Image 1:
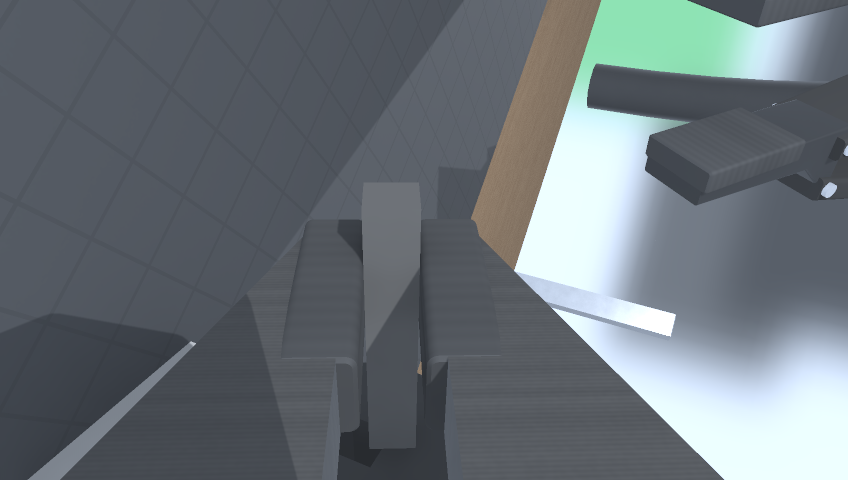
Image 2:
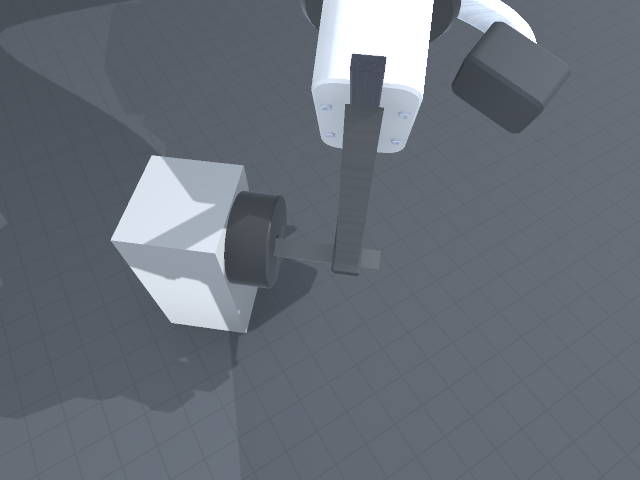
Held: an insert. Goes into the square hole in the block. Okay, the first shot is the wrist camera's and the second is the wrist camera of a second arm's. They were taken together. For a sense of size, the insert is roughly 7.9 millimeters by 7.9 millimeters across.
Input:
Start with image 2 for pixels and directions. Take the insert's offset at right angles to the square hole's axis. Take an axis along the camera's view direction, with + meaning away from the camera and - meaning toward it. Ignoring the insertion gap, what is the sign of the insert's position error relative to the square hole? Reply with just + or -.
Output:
-

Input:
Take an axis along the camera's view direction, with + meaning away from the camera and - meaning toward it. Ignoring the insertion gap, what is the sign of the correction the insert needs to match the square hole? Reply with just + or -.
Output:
+

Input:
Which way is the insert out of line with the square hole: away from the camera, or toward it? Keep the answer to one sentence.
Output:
It is out of line toward the camera.

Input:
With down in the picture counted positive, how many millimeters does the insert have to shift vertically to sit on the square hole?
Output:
-0.9 mm
